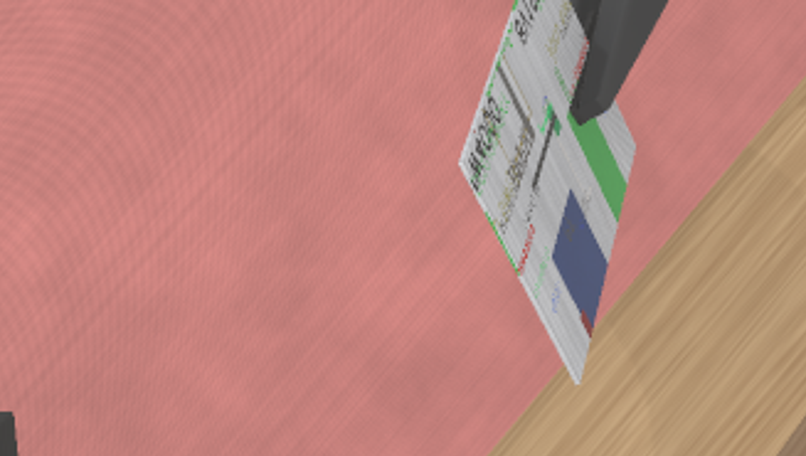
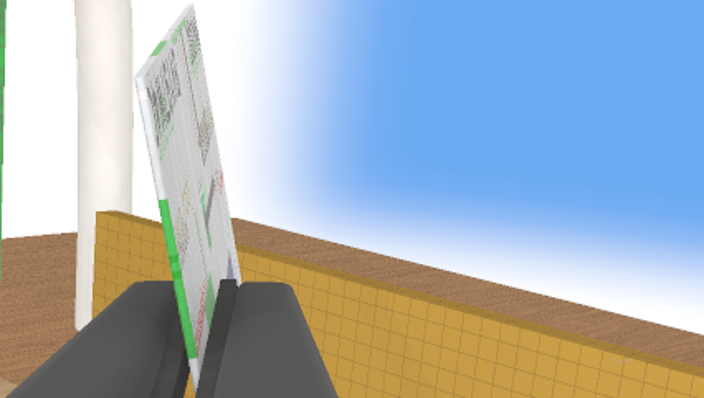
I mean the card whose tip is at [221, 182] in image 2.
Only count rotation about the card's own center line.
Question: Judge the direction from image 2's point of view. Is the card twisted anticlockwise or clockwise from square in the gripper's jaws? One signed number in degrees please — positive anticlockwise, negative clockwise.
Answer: 9

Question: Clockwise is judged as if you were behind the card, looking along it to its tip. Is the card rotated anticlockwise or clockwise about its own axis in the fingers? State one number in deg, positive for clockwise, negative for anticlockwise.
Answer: -9

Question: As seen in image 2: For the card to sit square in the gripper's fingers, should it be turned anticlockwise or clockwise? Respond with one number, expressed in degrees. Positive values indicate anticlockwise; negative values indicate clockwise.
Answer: -9

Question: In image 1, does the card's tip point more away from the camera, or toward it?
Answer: Toward
